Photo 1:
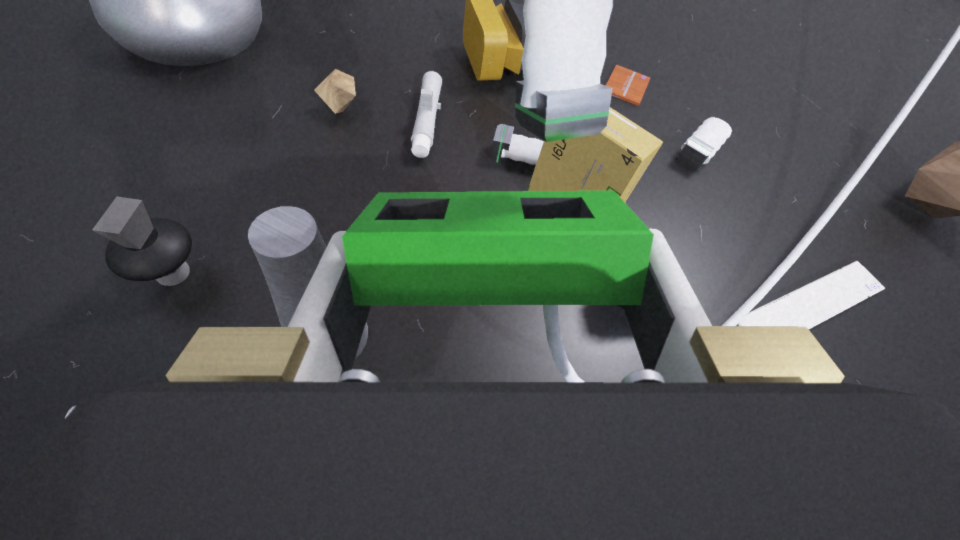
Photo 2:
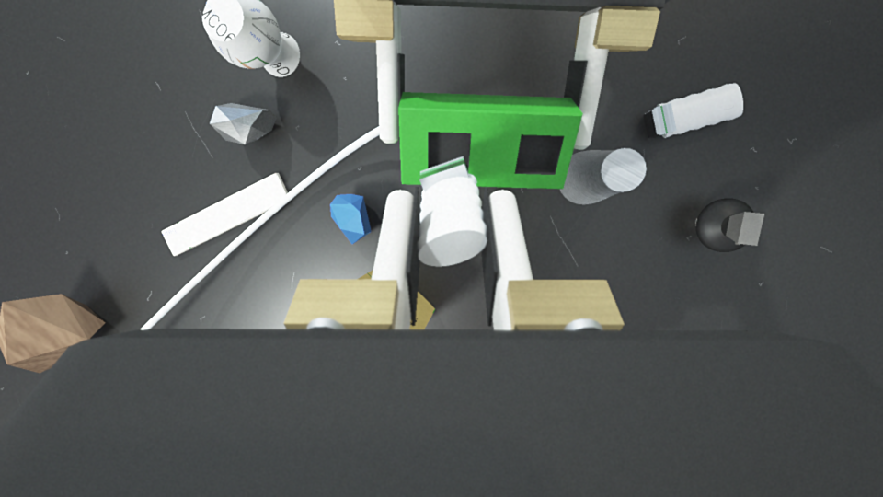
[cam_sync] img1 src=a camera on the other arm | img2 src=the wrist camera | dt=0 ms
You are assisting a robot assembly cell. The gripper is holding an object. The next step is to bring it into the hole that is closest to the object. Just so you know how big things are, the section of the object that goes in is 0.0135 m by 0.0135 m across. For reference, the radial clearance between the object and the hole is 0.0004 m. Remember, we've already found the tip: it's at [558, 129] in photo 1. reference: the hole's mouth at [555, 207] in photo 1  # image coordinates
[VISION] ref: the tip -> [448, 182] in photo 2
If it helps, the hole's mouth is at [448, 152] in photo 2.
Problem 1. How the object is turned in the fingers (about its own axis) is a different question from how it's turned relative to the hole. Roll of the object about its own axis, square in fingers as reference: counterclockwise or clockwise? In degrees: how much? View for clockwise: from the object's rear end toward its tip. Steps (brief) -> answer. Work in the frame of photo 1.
Across its tip, its midline runs from [532, 133] to [583, 126]
Square in the fingers, that would run from [529, 130] to [587, 128]
So it's rolled about 19° counterclockwise
Answer: counterclockwise, 19°
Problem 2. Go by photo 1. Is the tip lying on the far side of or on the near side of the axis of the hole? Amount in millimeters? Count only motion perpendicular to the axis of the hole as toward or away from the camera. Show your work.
Photo 1: tip at [558, 129], hole at [555, 207]
Photo 2: tip at [448, 182], hole at [448, 152]
Let g be the gap along the axis, d the offset away from photo 1's camera, and s the offset to the right in photo 1
s ≈ -0.3 mm
In photo 1 it looks 15.8 mm out along the axis: 0.95 g + 0.31 d = 15.8
In photo 2 it looks 8.9 mm out along the axis: 0.42 g + 0.89 d - 0.19 s = 8.9
Solving: g = 15.8 mm, d = 2.5 mm
Answer: far side, 2.5 mm
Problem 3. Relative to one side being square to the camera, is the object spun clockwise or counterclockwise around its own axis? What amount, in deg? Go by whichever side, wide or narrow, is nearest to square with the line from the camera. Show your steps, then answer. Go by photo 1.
Across its tip, its midline runs from [532, 133] to [583, 126]
Square to the camera, that would run from [529, 128] to [587, 130]
So it's rolled about 30° counterclockwise
Answer: counterclockwise, 30°
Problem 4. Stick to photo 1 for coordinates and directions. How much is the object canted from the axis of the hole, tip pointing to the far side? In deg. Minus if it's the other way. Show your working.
If it were straight, the object would be seen about 82° from end-on
It's seen about 73° from end-on
Its rear end leans 82 - 73 = 9° to the near side, so its tip points to the far side
Answer: 9
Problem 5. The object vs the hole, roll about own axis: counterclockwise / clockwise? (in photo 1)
counterclockwise
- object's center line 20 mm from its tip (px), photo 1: [567, 16]
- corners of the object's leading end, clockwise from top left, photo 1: [520, 125], [569, 118], [599, 134], [546, 142]
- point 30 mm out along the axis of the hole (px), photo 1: [565, 51]
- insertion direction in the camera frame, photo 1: [0.01, 0.89, 0.46]
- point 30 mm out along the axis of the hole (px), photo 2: [449, 199]
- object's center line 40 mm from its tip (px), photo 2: [452, 246]
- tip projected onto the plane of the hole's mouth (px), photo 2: [448, 159]
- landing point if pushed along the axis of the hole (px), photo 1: [553, 203]
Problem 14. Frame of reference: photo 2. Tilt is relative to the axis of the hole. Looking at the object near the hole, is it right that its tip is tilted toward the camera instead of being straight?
No
